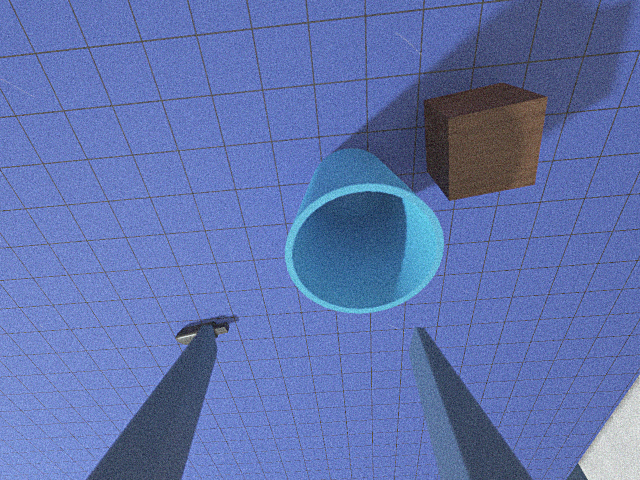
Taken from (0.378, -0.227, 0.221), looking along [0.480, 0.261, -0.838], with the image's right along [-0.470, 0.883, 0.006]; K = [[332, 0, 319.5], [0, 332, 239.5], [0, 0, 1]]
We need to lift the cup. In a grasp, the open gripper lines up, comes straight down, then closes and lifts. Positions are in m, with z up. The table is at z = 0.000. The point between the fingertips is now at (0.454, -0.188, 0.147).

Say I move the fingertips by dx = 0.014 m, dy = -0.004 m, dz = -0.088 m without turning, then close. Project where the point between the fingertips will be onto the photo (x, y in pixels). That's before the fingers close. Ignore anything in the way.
(297, 227)

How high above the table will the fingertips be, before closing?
0.060 m

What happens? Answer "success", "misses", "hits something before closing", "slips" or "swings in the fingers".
success

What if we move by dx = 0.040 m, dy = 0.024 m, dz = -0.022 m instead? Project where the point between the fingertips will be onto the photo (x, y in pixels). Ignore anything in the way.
(320, 367)

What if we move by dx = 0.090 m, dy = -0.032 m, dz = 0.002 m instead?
(150, 444)

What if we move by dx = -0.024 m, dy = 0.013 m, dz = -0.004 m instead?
(386, 295)

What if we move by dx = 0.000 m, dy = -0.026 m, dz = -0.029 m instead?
(254, 255)

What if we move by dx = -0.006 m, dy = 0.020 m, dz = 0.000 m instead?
(375, 345)

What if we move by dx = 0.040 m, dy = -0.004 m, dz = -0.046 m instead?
(270, 310)

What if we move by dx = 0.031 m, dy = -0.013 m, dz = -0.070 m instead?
(267, 261)

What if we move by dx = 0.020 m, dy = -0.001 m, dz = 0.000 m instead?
(286, 370)
